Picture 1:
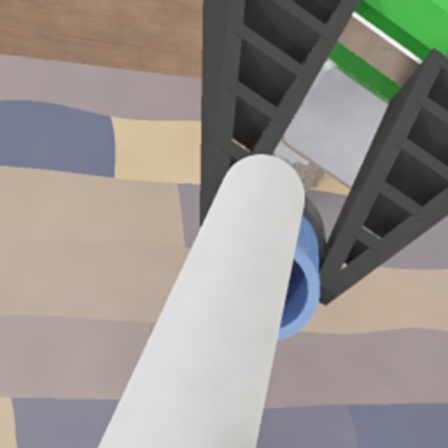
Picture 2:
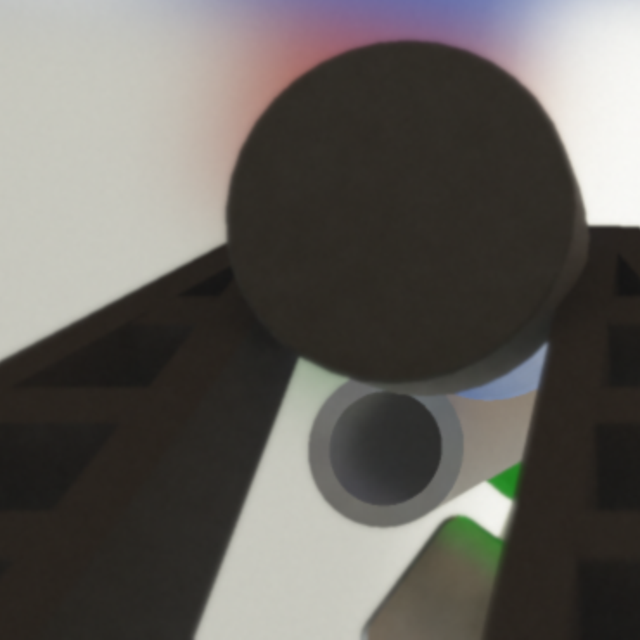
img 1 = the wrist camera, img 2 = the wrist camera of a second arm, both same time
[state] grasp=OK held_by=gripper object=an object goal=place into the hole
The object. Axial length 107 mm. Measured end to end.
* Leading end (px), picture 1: [262, 196]
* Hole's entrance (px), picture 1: [265, 289]
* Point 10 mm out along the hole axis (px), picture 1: [263, 306]
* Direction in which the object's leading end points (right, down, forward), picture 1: [0.00, -0.42, 0.91]
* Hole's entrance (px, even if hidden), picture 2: [492, 295]
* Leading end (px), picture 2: [385, 448]
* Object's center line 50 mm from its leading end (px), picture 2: [472, 423]
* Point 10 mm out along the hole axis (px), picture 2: [506, 310]
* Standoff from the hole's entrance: 0.7 mm
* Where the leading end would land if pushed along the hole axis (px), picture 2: [384, 447]
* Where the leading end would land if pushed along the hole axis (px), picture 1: [263, 195]
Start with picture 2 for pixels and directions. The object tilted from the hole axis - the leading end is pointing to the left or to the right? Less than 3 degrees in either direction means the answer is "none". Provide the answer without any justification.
none
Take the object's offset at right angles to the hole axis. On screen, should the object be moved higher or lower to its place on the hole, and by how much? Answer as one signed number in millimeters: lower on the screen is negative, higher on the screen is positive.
+12.8 mm
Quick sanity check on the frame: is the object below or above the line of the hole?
Below
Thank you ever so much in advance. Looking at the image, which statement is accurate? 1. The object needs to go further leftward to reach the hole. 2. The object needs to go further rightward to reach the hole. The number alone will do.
2
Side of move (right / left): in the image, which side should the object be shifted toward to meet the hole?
Right
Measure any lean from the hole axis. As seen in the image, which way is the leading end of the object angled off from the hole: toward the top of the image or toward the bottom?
bottom
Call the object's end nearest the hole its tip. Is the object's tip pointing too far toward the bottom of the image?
Yes
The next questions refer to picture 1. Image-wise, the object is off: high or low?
High
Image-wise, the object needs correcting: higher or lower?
Lower
